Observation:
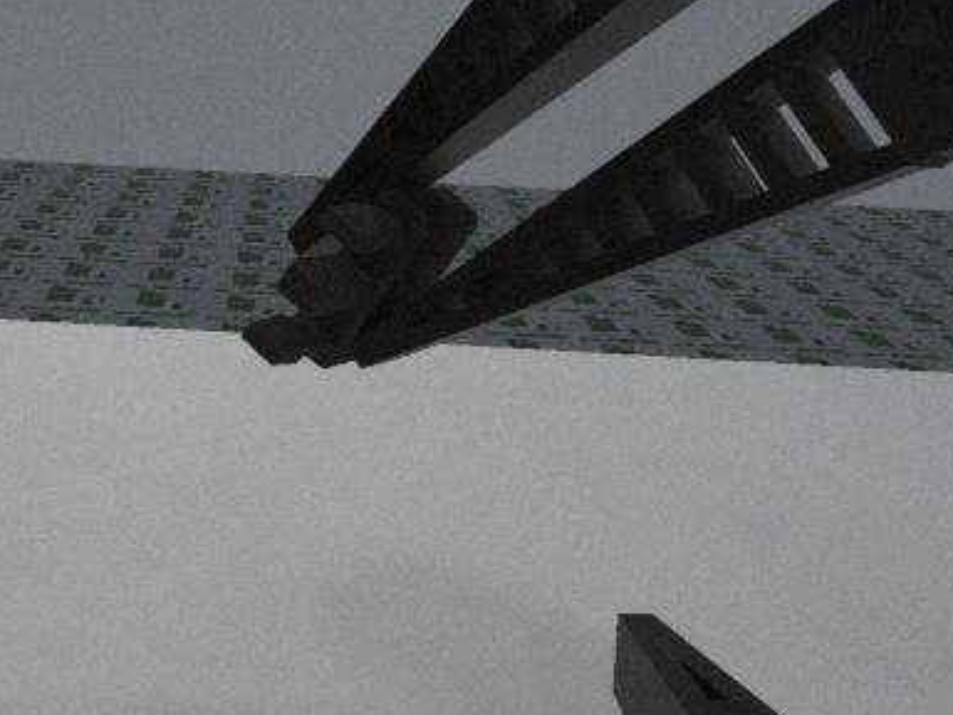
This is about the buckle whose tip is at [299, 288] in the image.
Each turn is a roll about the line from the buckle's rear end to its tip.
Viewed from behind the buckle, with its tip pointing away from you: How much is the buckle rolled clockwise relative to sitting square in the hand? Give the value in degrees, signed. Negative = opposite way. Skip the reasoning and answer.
20
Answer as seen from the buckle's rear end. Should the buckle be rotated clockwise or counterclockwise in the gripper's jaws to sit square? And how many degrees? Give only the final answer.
counterclockwise, 20°
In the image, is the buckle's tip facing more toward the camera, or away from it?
toward
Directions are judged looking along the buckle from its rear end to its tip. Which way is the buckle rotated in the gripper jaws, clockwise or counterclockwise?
clockwise
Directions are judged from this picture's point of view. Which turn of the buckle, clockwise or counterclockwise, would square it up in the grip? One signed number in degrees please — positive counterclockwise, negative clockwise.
-20
